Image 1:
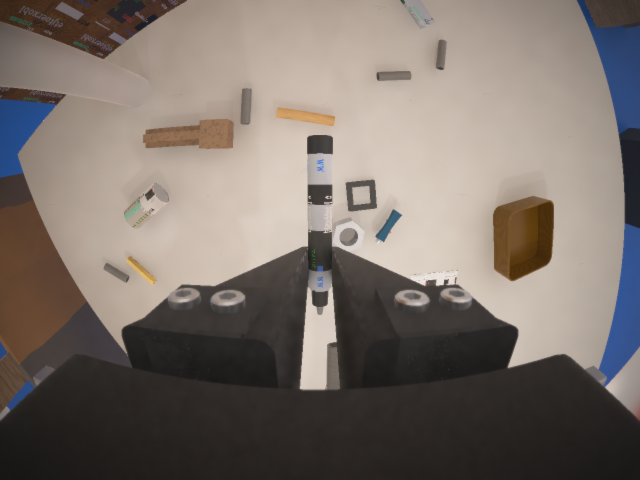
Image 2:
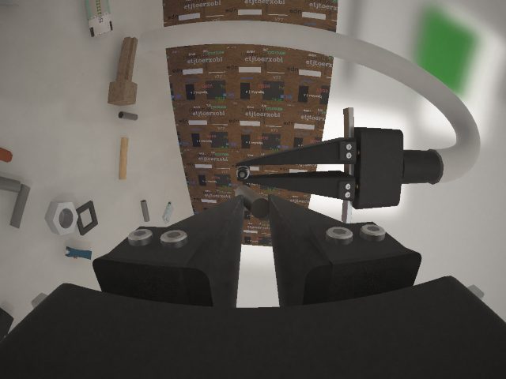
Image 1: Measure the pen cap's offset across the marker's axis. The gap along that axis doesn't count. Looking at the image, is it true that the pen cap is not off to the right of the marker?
No
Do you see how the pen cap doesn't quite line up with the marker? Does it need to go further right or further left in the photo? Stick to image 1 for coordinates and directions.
It needs to go further left.
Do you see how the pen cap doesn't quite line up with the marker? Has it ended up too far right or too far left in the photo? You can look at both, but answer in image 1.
It's ended up too far right.
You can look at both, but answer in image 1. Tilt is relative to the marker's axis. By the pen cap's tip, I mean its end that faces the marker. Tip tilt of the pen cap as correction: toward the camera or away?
As correction, the tip should be tilted 17° toward the camera.
